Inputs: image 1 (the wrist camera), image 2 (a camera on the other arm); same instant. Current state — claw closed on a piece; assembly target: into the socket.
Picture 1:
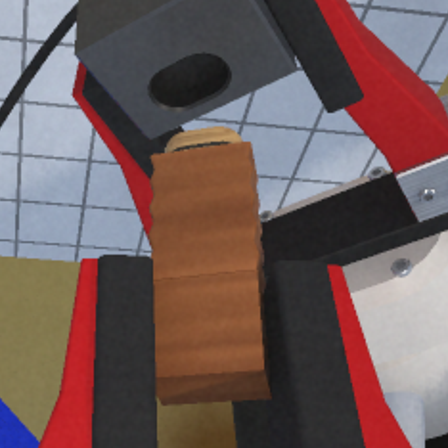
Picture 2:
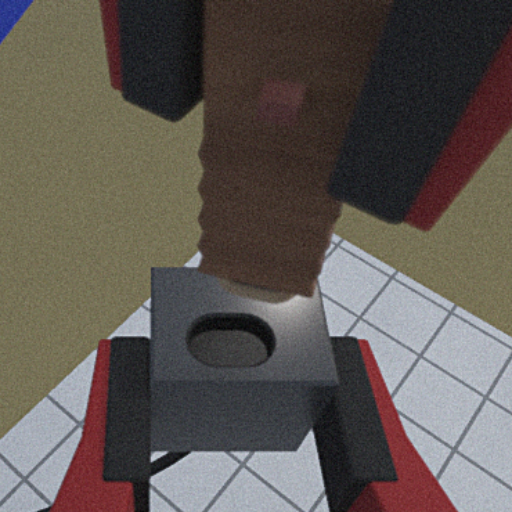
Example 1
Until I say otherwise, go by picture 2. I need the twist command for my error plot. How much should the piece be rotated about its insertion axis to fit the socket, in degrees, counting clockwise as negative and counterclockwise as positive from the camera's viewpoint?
19°
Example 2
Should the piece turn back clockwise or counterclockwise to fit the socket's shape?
counterclockwise
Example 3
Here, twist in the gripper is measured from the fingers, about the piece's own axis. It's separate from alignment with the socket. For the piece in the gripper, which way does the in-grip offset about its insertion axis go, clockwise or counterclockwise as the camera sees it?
counterclockwise
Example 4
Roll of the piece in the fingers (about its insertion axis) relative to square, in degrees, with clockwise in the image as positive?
-17°
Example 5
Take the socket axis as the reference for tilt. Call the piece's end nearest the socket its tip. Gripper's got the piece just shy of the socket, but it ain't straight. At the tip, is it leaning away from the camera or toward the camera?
Away
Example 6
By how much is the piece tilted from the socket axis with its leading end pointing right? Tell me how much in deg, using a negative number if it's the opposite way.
3
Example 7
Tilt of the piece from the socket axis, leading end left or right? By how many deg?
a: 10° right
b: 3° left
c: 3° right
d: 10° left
c
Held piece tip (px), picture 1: x=204, y=144
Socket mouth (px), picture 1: x=189, y=83
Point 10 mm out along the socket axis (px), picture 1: x=191, y=116
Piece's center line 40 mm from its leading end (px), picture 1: x=209, y=331
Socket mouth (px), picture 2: x=230, y=339
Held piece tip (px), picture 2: x=258, y=278
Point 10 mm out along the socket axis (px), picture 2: x=237, y=311
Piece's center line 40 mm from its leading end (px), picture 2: x=295, y=59
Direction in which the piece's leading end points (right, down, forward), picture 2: [0.07, 0.50, 0.86]
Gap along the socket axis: 19.7 mm
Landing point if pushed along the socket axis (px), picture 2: x=242, y=338
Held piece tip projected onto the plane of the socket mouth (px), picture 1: x=198, y=78
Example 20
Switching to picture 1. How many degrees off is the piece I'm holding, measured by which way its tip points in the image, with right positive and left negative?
3°
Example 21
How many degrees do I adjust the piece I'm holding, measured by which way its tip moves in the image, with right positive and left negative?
-3°
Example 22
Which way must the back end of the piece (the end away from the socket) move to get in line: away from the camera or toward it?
Toward it
